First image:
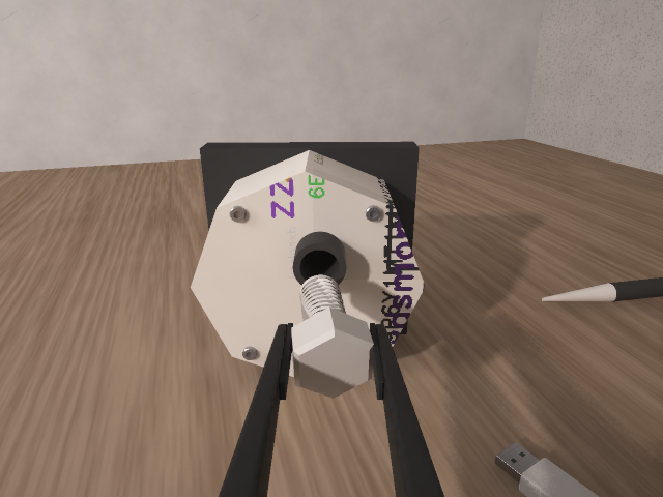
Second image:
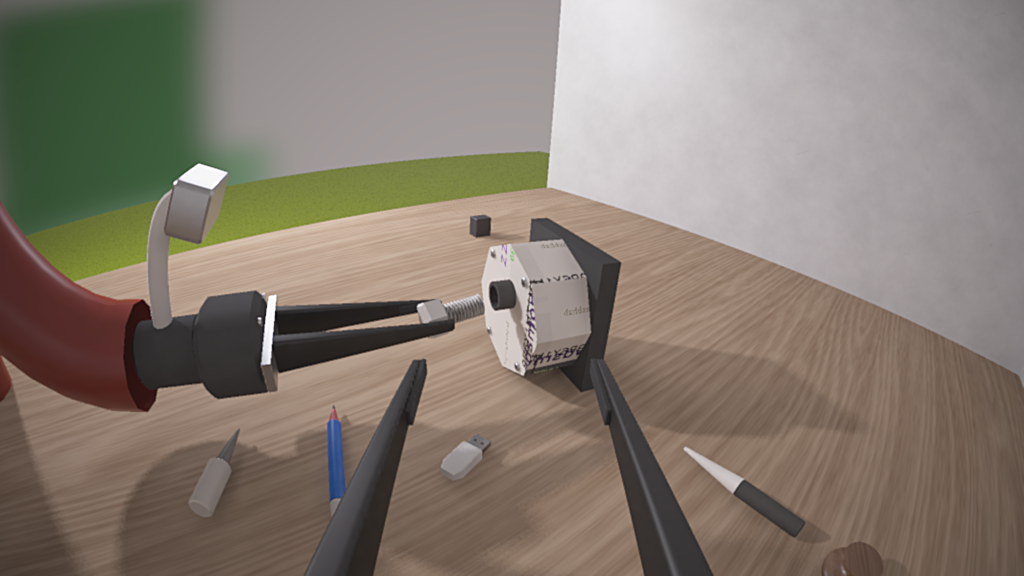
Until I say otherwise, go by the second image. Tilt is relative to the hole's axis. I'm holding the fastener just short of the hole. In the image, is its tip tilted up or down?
Up
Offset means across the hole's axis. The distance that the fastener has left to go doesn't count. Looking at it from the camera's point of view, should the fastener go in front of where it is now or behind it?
front
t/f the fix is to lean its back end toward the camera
false
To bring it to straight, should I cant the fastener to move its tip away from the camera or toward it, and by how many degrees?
Tip toward the camera, 4°
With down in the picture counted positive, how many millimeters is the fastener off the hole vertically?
5 mm
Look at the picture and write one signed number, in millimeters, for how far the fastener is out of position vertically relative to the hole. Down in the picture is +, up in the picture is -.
+5 mm
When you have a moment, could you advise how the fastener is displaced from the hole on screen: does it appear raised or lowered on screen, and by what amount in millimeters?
Lowered, 5 mm
